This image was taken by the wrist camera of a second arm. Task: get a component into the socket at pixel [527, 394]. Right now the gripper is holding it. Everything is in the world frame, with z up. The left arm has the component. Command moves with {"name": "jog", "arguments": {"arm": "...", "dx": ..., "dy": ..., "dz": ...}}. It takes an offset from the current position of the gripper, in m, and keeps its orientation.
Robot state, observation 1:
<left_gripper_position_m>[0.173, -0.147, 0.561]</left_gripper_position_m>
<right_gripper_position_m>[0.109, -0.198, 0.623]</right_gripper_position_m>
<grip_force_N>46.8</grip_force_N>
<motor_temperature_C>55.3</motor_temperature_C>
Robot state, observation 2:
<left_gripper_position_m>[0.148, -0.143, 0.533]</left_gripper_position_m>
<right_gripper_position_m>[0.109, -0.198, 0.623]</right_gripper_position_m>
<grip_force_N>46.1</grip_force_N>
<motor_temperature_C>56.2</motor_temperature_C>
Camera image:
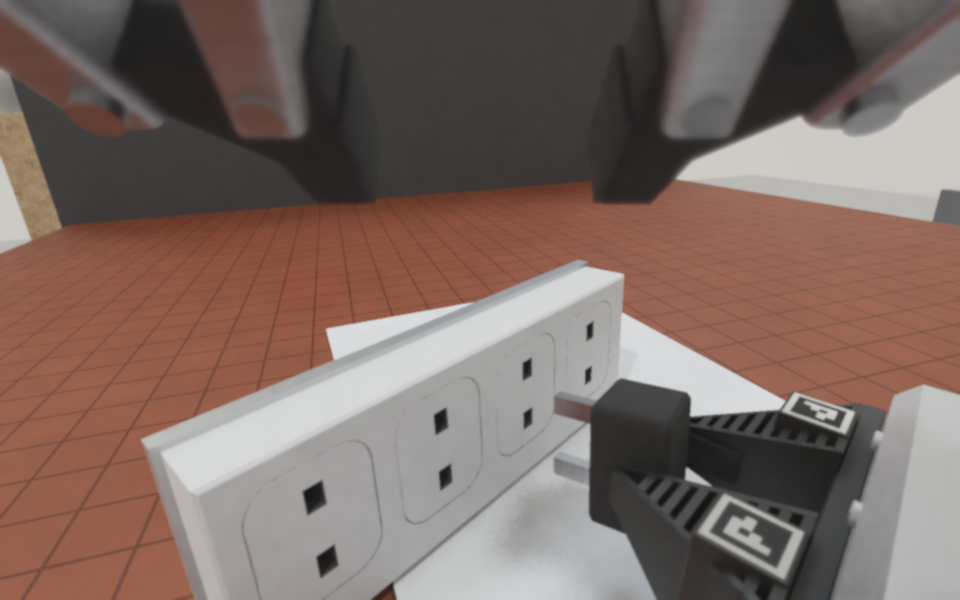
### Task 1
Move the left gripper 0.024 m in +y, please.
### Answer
{"name": "jog", "arguments": {"arm": "left", "dx": 0.000, "dy": 0.024, "dz": 0.000}}

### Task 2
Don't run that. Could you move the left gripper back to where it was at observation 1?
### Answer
{"name": "jog", "arguments": {"arm": "left", "dx": 0.025, "dy": -0.004, "dz": 0.028}}
